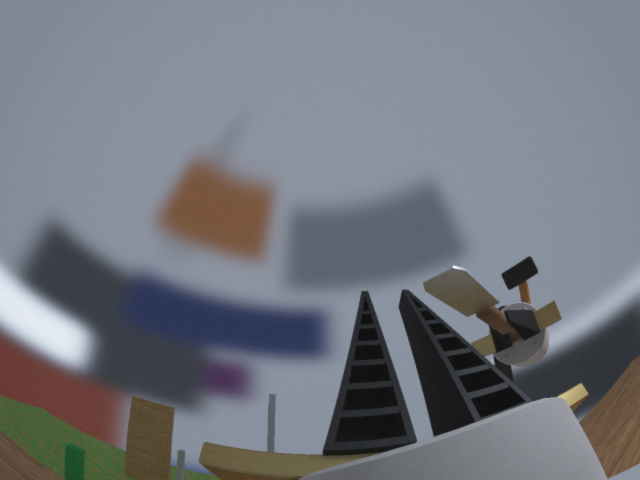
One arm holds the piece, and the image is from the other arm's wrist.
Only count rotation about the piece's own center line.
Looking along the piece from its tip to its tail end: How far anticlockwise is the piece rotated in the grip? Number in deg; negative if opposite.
-4
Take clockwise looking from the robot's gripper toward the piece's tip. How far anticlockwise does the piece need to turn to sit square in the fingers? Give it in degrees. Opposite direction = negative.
-4
